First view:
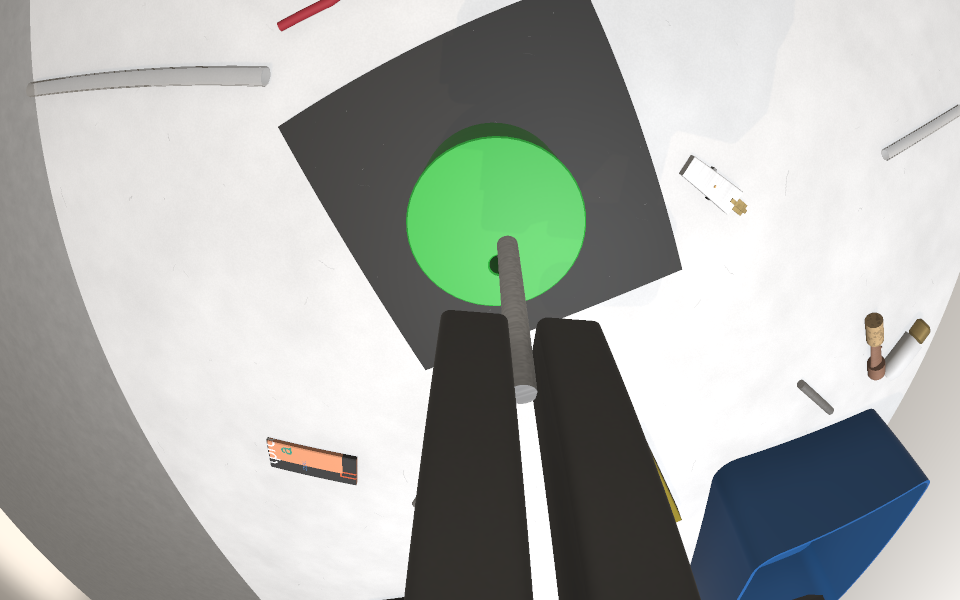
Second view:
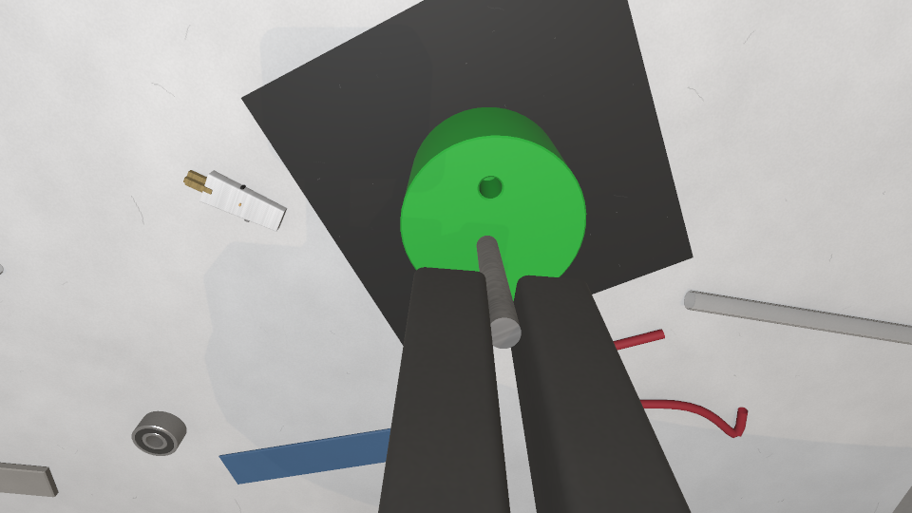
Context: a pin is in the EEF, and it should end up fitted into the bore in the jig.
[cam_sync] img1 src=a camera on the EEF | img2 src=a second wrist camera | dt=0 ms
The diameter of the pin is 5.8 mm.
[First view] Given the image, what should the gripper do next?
Swing the pin's back end 10.8° toward the camera, pivoting on its tip. Move the pin 2.9 mm left and 11.4 mm away from the camera. Then push it straight in.
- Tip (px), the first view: (507, 244)
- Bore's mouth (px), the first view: (499, 265)
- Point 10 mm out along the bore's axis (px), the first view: (501, 279)
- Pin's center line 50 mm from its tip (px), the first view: (521, 388)
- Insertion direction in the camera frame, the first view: [0.00, -0.48, 0.88]
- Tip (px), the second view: (487, 245)
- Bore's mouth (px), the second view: (490, 188)
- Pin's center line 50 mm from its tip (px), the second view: (503, 329)
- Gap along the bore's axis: 12.3 mm
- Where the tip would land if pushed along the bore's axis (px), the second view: (484, 226)
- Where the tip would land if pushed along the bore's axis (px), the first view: (505, 229)
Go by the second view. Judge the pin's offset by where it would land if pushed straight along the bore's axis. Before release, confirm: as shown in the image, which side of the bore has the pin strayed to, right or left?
Left
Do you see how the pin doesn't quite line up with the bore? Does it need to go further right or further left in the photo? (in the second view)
It needs to go further right.
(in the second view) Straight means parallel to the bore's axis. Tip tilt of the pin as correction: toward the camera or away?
As correction, the tip should be tilted 10.8° toward the camera.
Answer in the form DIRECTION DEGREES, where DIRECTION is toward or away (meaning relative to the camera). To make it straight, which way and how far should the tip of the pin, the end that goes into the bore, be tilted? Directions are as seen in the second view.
toward 10.8
